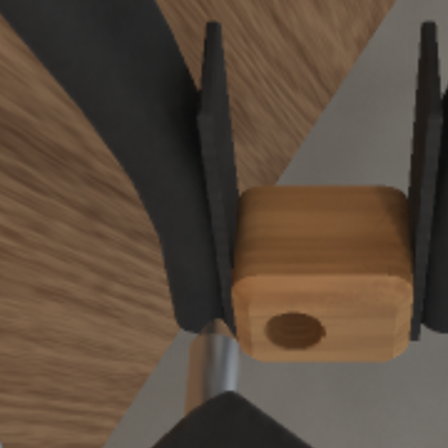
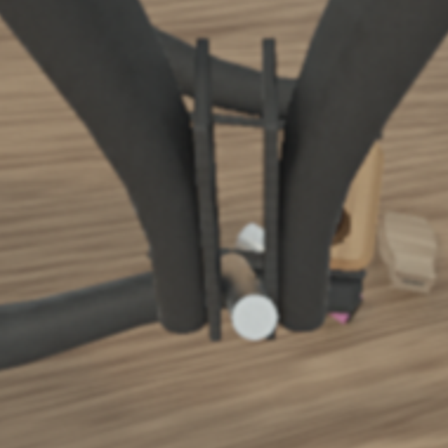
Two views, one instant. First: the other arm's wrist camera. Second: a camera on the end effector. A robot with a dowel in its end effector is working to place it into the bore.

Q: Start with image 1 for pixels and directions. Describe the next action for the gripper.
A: Tilt the dowel's back end 5° toward the viewer, pivoting on its tip. Shift the dowel 0.88 cm to the right and 1.51 cm away from the viewer. Then push it straight in.
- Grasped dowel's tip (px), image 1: (217, 322)
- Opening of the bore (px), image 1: (294, 332)
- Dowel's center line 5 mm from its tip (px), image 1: (214, 362)
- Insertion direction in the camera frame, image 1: [0.00, -0.84, 0.54]
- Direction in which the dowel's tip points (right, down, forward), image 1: [0.01, -0.89, 0.46]
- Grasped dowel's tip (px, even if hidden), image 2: (230, 267)
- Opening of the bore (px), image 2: (329, 224)
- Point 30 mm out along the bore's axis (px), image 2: (344, 242)
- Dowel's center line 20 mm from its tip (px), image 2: (240, 288)
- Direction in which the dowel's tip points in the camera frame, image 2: [-0.11, -0.30, 0.95]
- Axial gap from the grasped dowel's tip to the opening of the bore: 1.09 cm
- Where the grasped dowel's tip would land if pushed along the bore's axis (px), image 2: (232, 260)
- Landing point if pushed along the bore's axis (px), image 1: (223, 245)
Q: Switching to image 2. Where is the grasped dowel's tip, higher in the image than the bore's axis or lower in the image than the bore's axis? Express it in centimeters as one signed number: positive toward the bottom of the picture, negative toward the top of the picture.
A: +0.59
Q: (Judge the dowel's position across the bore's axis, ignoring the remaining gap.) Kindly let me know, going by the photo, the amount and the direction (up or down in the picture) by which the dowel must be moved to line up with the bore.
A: Up, 5.9 mm
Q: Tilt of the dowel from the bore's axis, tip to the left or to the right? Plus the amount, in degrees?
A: 5° left
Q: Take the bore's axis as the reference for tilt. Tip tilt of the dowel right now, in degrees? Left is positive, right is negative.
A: +5°
